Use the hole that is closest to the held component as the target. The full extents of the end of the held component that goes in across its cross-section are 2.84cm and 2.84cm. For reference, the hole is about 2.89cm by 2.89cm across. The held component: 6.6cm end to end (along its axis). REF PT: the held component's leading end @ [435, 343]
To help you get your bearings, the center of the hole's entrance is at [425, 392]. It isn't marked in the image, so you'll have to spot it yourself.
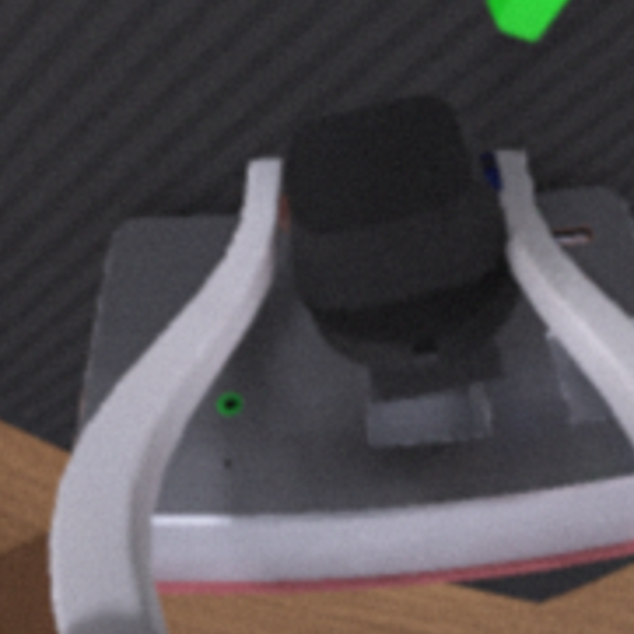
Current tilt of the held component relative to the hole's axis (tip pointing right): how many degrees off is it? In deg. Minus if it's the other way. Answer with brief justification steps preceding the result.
Tip at [435, 343]
50 mm back along its center line: [392, 214]
If it were straight, that would be at [439, 197]
The difference has a component of 46.9 px left
At about 5.05 px/mm, that's 46.9 / 5.05 = 9.3 mm
Its back end leans asin(9.3 / 50) = 11° that way, so its tip points right
Answer: 11
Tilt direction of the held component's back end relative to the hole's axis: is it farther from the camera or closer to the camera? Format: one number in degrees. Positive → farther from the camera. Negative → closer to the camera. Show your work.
Tip at [435, 343]
50 mm back along its center line: [392, 214]
If it were straight, that would be at [439, 197]
The difference has a component of 13.9 px closer to the camera
At about 3.54 px/mm, that's 13.9 / 3.54 = 3.9 mm
Its back end leans asin(3.9 / 50) = 4° that way, so its tip points farther from the camera
Answer: -4
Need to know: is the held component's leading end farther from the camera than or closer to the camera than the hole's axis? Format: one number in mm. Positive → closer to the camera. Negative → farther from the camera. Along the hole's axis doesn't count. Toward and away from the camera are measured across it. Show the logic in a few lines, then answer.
Tip at [435, 343], hole at [425, 392]
Gap along the axis ≈ 19.9 mm
Pushed straight in, it lands at [433, 387]
Its miss has a component of 5.1 px farther from the camera
Scale that way ≈ 3.19 px/mm
Offset = 5.1 / 3.19 = 1.6 mm
Answer: -1.6
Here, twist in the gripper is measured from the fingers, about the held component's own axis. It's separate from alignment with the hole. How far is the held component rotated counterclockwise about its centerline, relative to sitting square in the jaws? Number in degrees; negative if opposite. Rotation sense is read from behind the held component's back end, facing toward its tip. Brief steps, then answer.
Across its tip, its midline runs from [380, 355] to [490, 330]
Square in the fingers, that would run from [380, 351] to [491, 334]
So it's rolled about 5° counterclockwise
Answer: 5
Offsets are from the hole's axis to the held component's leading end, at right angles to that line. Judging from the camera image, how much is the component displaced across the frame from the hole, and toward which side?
2.0 mm toward the right
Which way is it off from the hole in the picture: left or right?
Right
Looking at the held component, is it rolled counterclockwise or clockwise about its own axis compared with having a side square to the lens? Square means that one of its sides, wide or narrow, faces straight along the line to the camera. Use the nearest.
Clockwise
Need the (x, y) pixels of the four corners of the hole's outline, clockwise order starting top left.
[364, 352], [473, 342], [490, 433], [373, 445]
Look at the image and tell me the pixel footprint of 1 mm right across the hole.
3.9
